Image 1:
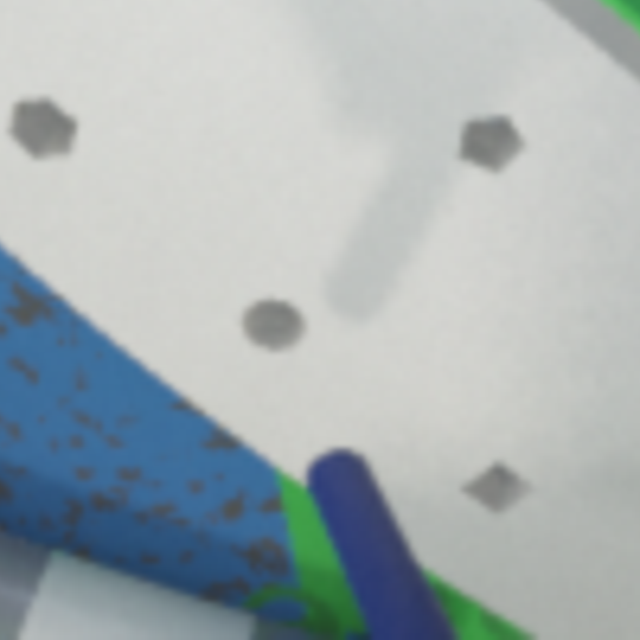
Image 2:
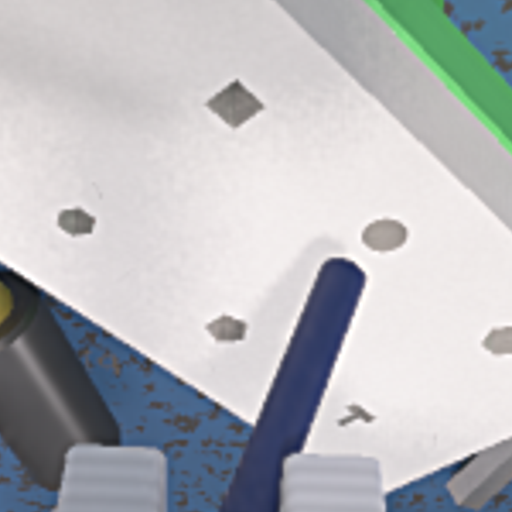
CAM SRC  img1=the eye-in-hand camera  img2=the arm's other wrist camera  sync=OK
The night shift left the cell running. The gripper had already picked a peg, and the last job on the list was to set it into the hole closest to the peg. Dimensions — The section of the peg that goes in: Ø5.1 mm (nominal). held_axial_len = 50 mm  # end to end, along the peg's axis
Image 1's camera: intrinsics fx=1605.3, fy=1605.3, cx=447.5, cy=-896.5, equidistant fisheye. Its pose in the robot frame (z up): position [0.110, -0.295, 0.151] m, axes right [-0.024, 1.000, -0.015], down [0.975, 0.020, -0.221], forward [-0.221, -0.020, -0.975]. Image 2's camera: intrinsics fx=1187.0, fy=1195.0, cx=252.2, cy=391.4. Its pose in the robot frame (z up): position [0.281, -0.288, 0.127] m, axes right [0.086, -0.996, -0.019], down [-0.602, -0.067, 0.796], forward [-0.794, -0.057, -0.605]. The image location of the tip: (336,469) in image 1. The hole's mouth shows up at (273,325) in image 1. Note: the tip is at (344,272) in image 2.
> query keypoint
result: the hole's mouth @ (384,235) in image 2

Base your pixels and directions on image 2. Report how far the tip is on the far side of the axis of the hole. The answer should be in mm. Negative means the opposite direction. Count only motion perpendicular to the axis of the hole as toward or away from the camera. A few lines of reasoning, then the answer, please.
Image 2: tip at (344,272), hole at (384,235)
Image 1: tip at (336,469), hole at (273,325)
Let g be the gap along the axis, d the offset away from image 2's camera, and s the offset to the right in image 2
s ≈ -4.7 mm
In image 2 it looks 3.5 mm out along the axis: 0.71 g + 0.7 d + 0.02 s = 3.5
In image 1 it looks 10.9 mm out along the axis: 0.52 g - 0.79 d + 0.32 s = 10.9
Solving: g = 12.5 mm, d = -7.5 mm
Final answer: -7.5

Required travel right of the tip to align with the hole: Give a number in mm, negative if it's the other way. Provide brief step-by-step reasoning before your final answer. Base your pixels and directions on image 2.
Tip at (344,272), hole at (384,235)
Gap along the axis ≈ 12.4 mm
Pushed straight in, it lands at (341,190)
Its miss has a component of 41.1 px left
Scale that way ≈ 8.84 px/mm
Offset = 41.1 / 8.84 = 4.6 mm
Final answer: 4.6

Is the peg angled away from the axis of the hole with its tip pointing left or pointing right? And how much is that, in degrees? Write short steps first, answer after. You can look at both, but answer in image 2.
Tip at (344,272)
20 mm back along its center line: (286,416)
If it were straight, that would be at (350,428)
The difference has a component of 62.5 px left
At about 10.52 px/mm, that's 62.5 / 10.52 = 5.9 mm
Its back end leans asin(5.9 / 20) = 17° that way, so its tip points right
Final answer: right, 17 degrees

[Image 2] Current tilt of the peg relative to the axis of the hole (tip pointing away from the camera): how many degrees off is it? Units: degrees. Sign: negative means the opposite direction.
3
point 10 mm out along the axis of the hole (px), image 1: (258,385)
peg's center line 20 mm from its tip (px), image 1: (407,621)
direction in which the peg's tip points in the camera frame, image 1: [-0.29, 0.21, 0.93]
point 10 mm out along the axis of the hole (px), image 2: (389,300)
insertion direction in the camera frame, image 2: [0.02, -0.80, 0.61]
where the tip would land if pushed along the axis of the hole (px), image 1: (347,390)

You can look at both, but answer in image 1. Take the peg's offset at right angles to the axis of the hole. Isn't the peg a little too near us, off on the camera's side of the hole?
No

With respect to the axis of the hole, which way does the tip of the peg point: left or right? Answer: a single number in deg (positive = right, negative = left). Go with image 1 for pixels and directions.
-17
